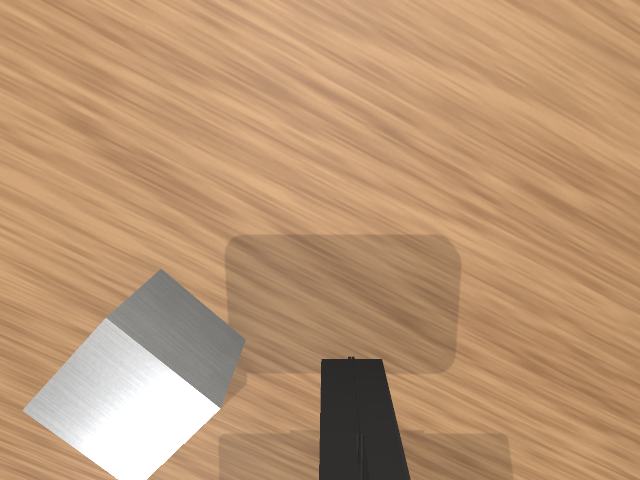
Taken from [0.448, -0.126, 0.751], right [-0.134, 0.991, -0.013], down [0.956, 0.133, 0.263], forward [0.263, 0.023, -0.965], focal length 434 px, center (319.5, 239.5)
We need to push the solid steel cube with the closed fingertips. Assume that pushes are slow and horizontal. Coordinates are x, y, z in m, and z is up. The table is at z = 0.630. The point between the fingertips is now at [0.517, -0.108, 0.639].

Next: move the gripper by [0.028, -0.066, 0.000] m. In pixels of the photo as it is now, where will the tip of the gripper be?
[122, 429]

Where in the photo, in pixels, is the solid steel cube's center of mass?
[148, 370]

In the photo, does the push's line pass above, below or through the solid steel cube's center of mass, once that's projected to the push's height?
Below it

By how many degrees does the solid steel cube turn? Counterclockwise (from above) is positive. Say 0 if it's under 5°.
-27
